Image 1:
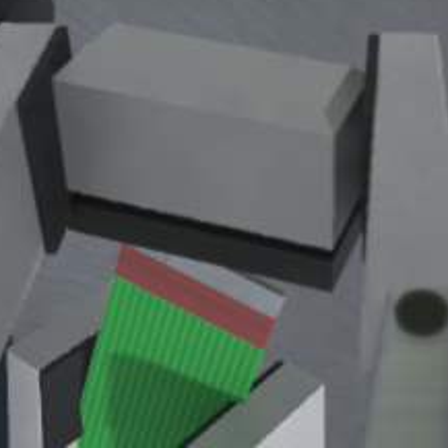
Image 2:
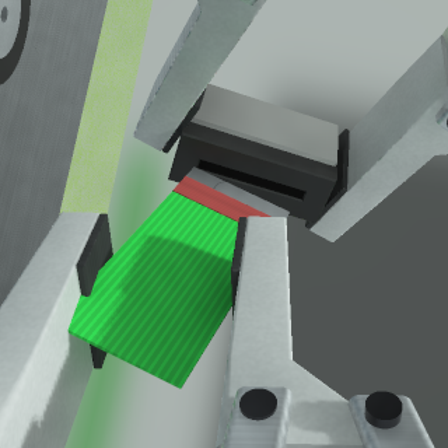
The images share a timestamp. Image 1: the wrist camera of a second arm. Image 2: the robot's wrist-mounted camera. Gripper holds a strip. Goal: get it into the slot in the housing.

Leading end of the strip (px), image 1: (206, 255)
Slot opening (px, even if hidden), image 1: (219, 229)
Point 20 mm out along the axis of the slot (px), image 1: (224, 348)
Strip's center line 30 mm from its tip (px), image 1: (158, 406)
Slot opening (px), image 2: (251, 180)
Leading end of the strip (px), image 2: (241, 191)
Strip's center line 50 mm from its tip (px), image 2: (117, 353)
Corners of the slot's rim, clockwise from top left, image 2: (200, 160), (305, 192), (301, 200), (197, 169)
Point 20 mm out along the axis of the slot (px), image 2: (240, 242)
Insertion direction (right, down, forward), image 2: [0.04, -0.60, 0.80]
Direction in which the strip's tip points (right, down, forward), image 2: [0.29, -0.48, 0.83]
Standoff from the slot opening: 5 mm
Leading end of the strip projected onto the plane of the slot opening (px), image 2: (243, 177)
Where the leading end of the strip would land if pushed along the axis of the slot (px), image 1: (205, 226)

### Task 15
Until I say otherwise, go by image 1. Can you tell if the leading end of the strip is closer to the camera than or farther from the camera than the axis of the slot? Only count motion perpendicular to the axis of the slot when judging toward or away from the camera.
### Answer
Farther

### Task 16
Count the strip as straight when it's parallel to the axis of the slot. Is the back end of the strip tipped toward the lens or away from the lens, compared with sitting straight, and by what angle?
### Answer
Away from the lens, 7°

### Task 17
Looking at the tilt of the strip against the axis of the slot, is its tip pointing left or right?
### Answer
Right

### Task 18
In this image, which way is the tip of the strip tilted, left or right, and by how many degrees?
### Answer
Right, 15 degrees

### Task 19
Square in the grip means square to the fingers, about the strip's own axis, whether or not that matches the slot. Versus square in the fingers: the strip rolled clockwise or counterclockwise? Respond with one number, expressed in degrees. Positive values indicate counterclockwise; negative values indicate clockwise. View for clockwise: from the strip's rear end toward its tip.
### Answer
-17

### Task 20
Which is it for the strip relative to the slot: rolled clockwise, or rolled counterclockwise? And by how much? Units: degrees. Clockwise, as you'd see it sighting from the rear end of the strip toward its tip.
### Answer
Counterclockwise, 1 degree

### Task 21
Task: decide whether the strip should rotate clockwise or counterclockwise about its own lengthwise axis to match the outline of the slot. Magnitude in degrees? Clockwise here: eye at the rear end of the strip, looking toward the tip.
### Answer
Clockwise, 1 degree

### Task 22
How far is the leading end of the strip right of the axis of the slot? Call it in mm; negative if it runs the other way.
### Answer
-2

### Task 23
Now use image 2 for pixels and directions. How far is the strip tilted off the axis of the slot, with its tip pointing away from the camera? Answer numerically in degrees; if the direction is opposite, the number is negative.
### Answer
3

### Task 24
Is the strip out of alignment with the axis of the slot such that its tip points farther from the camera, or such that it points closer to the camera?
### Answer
Farther
